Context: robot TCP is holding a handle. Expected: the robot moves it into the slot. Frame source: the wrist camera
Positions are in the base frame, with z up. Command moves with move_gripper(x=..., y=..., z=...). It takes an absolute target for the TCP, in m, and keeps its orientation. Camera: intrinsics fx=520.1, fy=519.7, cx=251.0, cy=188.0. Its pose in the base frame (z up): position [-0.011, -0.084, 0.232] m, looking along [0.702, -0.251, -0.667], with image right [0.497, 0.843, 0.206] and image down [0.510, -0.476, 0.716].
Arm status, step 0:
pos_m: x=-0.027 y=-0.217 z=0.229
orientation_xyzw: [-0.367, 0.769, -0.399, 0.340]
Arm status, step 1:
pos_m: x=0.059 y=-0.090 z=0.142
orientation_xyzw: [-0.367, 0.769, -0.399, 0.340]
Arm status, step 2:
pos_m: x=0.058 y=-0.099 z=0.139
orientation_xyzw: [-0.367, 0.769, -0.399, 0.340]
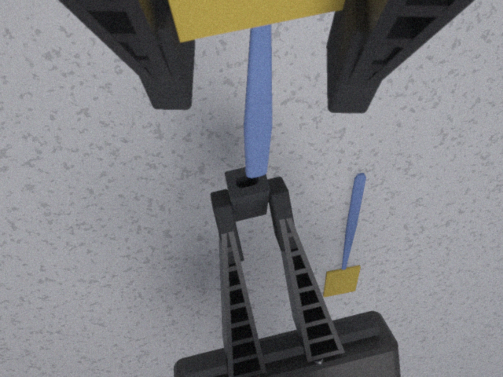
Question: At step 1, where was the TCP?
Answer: x=0.059 y=-0.090 z=0.142
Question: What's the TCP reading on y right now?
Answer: -0.099 m
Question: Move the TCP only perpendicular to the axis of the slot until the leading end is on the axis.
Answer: move_gripper(x=0.055, y=-0.101, z=0.136)
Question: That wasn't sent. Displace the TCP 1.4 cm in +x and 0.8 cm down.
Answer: move_gripper(x=0.072, y=-0.099, z=0.131)
